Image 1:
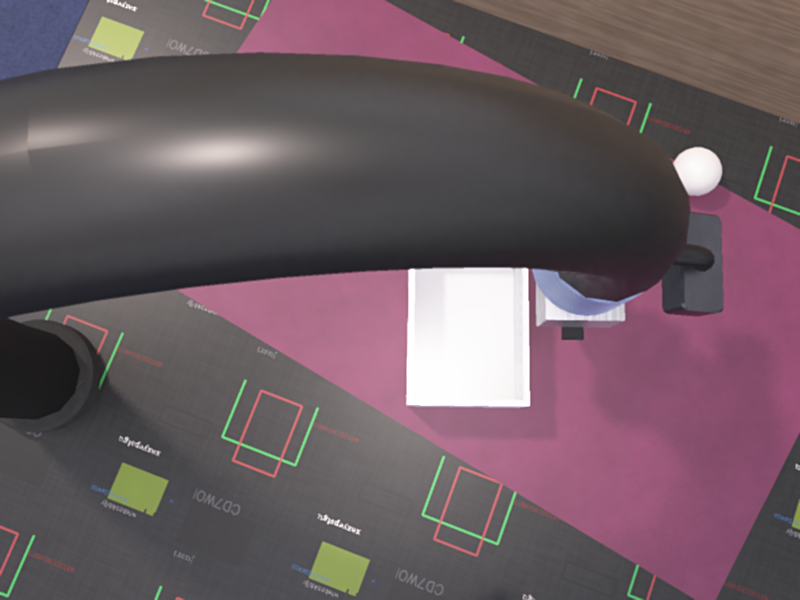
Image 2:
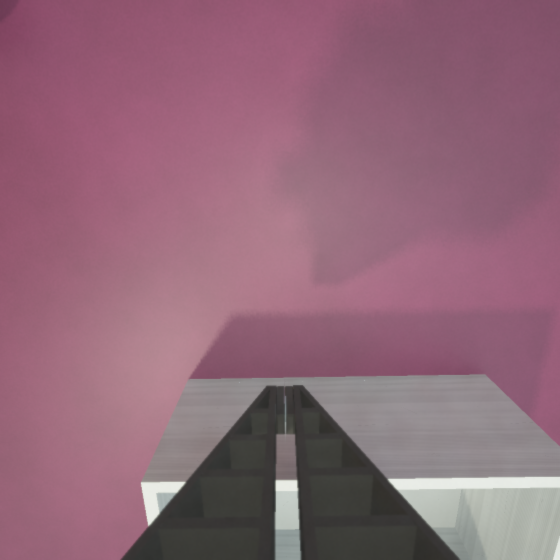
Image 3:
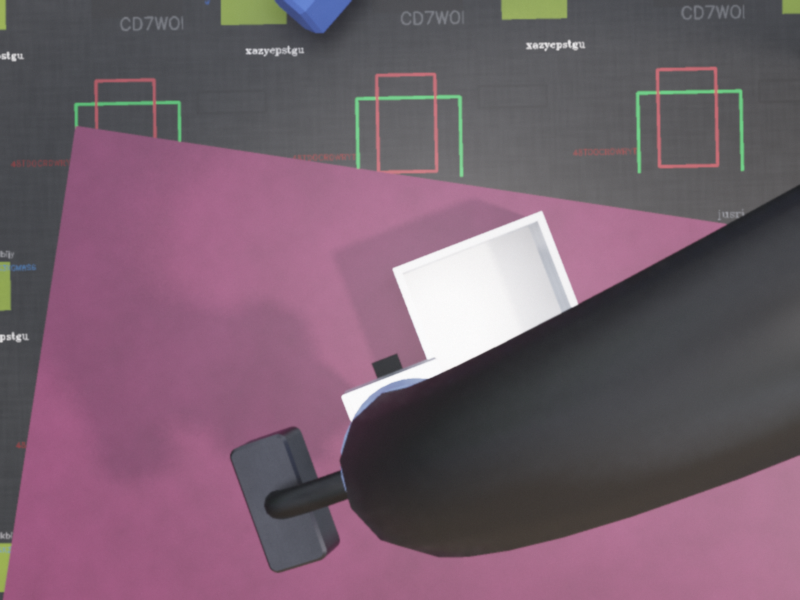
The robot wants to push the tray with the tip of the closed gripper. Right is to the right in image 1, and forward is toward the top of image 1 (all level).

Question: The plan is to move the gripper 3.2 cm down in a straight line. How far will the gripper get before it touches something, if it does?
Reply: All the way
